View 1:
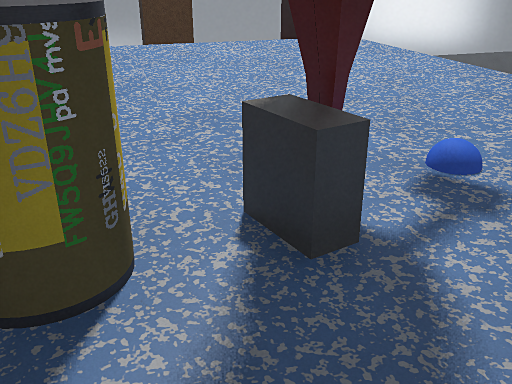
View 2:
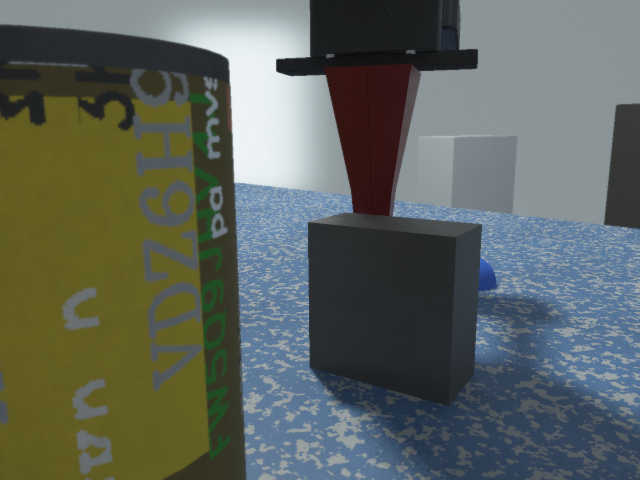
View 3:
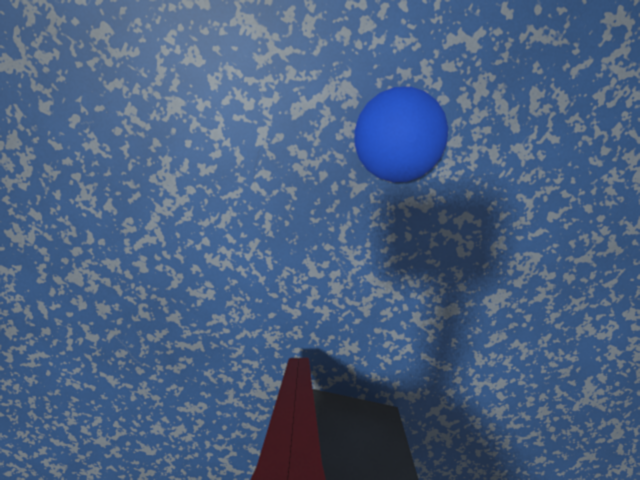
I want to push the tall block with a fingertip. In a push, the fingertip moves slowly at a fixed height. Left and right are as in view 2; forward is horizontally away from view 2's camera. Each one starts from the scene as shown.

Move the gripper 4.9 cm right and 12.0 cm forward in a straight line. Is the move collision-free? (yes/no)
yes

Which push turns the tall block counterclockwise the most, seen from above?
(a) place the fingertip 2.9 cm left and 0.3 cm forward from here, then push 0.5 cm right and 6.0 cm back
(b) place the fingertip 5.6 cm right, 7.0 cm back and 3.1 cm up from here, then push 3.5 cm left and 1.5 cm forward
(a)

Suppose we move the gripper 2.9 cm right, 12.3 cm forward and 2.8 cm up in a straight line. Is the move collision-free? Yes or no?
Yes

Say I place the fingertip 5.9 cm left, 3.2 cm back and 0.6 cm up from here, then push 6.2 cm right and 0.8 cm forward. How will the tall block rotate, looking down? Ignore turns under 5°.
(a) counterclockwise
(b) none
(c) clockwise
c

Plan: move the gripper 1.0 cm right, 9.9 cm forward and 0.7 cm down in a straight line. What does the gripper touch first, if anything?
Nothing

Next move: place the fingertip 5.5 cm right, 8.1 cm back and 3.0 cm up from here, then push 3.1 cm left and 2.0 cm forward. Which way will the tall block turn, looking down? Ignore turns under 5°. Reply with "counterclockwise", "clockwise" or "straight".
straight

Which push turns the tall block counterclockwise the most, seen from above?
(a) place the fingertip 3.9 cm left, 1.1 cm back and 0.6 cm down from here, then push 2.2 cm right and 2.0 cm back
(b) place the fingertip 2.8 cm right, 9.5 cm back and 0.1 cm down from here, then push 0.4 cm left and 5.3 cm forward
(b)
